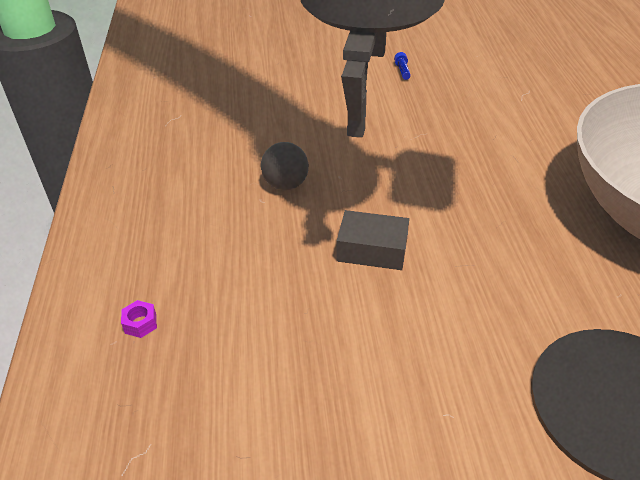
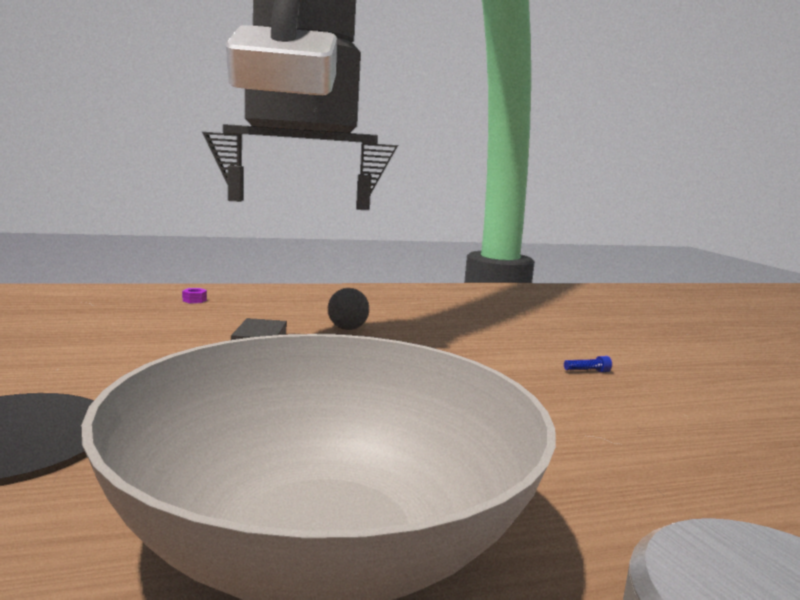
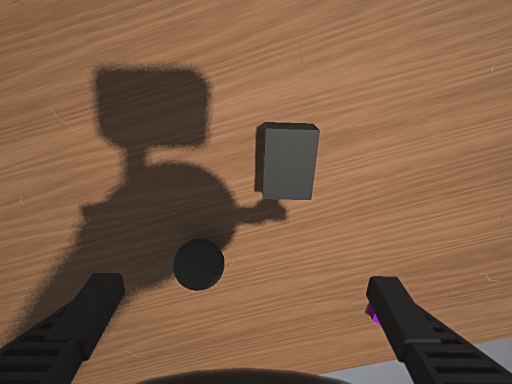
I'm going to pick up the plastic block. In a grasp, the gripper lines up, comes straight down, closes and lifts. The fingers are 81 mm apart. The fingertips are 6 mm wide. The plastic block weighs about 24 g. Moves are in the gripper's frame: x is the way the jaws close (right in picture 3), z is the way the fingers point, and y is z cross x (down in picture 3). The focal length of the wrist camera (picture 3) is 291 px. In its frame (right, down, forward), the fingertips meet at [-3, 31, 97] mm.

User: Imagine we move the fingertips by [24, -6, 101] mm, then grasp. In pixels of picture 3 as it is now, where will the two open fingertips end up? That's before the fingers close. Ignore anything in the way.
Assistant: [223, 166] and [348, 169]

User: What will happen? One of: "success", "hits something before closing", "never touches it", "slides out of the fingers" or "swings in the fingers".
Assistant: success

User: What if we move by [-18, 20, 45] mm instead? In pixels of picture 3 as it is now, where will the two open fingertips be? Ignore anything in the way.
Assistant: [130, 250] and [292, 252]

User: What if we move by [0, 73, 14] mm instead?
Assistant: [160, 381] and [328, 382]

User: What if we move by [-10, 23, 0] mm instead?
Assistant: [105, 331] and [327, 333]

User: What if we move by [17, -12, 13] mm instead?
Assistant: [181, 230] and [405, 233]
